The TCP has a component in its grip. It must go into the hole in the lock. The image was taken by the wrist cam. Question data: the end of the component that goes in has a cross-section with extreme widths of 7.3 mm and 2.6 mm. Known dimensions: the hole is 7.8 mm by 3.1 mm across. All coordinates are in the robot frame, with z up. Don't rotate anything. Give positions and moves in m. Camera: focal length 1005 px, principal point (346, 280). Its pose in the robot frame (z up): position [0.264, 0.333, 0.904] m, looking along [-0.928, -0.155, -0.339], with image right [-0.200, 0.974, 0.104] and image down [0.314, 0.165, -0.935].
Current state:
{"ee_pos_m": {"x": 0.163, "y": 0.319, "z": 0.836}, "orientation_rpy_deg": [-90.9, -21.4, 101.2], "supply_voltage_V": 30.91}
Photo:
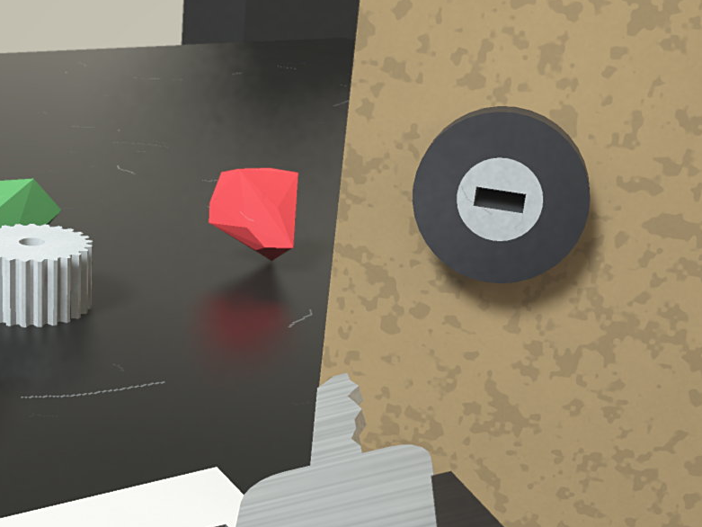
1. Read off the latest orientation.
[-90.9, -21.4, 101.2]
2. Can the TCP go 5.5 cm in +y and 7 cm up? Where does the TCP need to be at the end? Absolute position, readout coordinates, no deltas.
{"x": 0.163, "y": 0.374, "z": 0.906}
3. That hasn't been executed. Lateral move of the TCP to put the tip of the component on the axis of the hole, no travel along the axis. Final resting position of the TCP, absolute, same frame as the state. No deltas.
{"x": 0.163, "y": 0.338, "z": 0.866}
